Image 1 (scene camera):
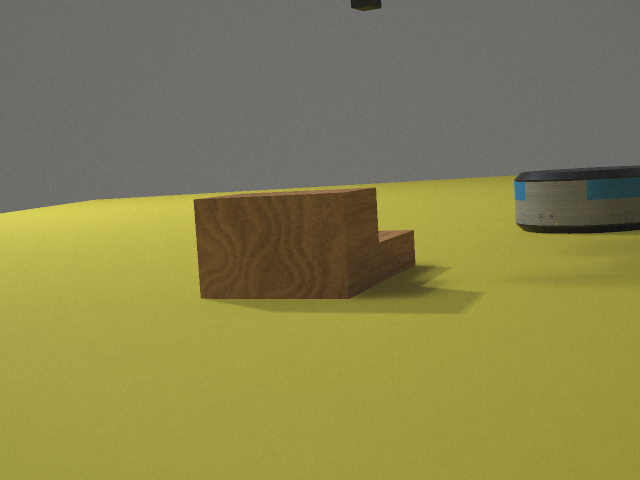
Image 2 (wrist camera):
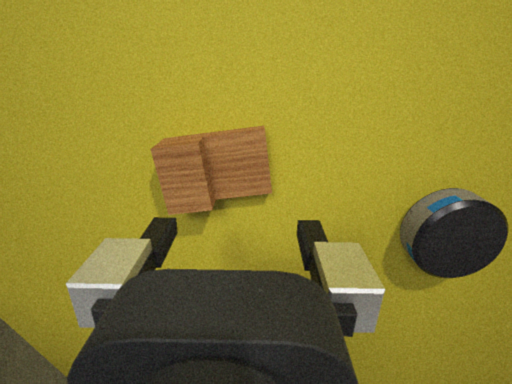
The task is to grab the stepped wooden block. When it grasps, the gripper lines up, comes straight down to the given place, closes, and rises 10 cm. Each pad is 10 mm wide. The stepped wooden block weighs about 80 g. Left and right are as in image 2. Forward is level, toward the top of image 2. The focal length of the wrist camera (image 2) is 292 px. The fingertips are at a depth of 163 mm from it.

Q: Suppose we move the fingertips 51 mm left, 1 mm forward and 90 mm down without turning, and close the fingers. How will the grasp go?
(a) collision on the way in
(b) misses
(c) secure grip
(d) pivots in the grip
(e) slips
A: c
